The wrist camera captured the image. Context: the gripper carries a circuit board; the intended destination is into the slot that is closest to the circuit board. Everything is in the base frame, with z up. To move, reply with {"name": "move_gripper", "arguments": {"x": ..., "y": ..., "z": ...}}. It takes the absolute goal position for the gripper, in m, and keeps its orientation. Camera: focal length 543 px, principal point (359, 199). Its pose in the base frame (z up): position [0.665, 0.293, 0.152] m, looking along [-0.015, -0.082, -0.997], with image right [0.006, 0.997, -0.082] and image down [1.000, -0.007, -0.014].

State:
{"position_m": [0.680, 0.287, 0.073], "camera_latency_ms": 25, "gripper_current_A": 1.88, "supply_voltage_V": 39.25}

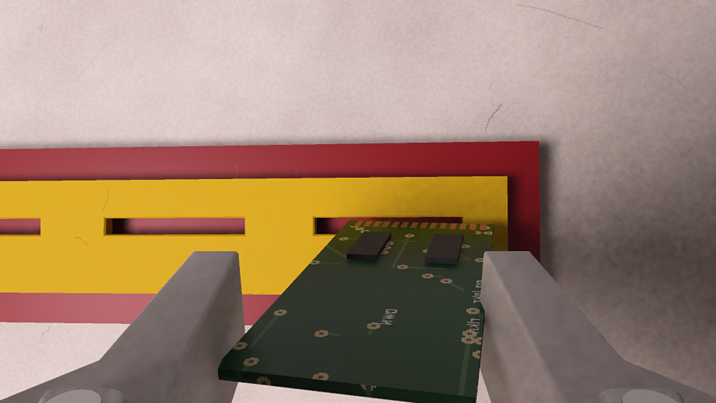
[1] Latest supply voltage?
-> 39.25 V
